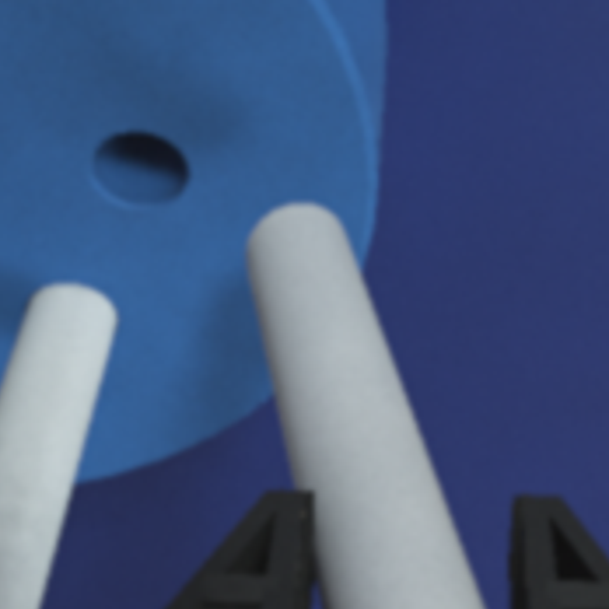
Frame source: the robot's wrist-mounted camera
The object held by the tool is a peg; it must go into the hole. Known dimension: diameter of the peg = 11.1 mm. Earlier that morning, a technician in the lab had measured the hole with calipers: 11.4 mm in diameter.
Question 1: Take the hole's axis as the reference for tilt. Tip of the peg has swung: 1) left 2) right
1
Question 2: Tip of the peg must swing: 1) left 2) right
2
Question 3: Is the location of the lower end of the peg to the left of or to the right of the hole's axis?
right
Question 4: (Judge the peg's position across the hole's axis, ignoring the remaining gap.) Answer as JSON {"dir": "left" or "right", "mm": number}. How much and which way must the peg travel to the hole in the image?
{"dir": "left", "mm": 19.1}
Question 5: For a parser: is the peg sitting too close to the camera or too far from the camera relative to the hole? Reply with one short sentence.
It is too close to the camera.
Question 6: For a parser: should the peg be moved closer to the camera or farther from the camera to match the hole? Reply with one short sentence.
It should be moved farther from the camera.
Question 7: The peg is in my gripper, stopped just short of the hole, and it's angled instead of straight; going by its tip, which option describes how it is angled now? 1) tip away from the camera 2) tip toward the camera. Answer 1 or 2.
1
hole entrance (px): (139, 171)
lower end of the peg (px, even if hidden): (294, 244)
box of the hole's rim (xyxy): [91, 133, 186, 207]
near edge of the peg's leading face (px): (300, 210)
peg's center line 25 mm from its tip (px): (332, 372)
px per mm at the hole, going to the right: 8.5
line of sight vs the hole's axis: 43°
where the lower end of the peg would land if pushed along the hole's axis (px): (304, 169)
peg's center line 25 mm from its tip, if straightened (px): (268, 437)
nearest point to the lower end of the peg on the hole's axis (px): (117, 247)
